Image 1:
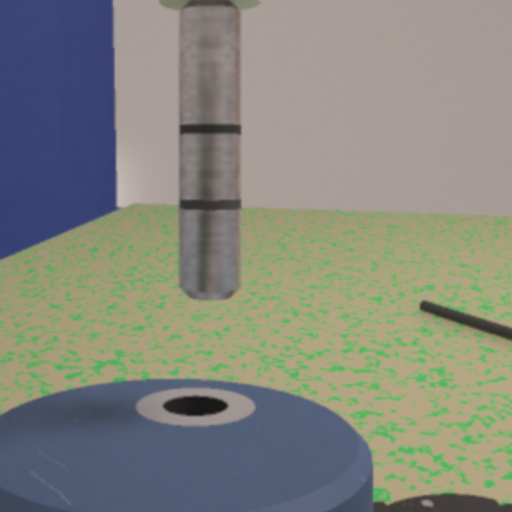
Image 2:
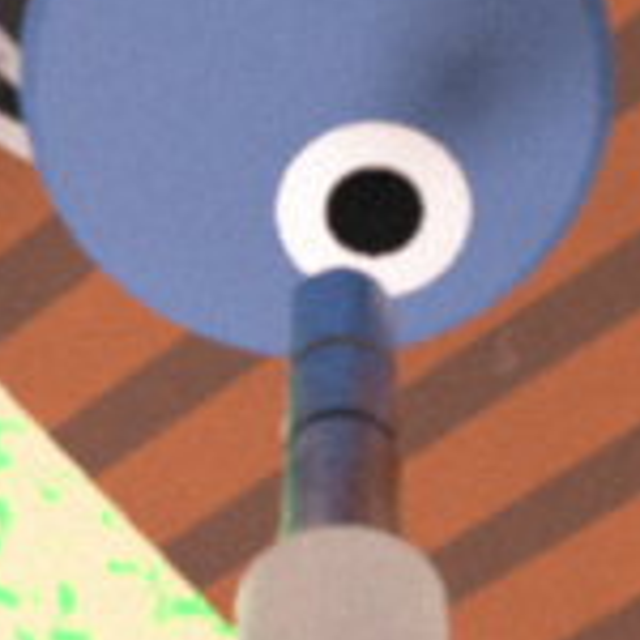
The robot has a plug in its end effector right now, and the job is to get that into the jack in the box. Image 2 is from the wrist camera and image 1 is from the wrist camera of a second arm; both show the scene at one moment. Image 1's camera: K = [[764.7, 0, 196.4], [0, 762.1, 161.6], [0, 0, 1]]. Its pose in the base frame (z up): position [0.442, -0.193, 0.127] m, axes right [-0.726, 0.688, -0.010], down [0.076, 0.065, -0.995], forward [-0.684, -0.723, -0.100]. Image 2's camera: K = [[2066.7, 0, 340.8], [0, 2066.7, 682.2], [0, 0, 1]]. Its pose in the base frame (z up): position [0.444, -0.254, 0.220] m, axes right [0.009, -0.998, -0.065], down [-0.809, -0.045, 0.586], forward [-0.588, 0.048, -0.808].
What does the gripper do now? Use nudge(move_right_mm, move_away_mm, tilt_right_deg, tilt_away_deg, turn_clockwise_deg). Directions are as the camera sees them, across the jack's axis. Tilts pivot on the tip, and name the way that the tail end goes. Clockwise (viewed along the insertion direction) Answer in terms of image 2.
nudge(2.1, 0.0, 0, 0, 0)
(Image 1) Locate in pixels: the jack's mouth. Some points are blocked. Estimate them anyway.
(195, 405)
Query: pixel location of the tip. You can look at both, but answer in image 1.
(210, 296)
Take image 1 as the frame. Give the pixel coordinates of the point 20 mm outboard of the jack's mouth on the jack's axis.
(195, 213)
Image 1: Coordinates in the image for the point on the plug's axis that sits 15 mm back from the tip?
(210, 149)
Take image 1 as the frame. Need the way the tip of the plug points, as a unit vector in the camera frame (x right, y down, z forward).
[0.00, 1.00, 0.00]
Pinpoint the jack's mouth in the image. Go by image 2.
(374, 212)
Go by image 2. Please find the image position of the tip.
(341, 303)
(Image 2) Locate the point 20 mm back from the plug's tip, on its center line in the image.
(341, 493)
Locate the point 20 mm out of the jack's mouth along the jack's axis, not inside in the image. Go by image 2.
(378, 376)
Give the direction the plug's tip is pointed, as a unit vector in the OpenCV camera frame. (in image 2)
[0.00, -0.65, 0.76]
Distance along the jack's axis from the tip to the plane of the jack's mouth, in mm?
12 mm
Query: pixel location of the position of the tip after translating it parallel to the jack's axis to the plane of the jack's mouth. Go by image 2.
(341, 212)
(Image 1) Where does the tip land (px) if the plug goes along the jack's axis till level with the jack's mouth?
(210, 410)
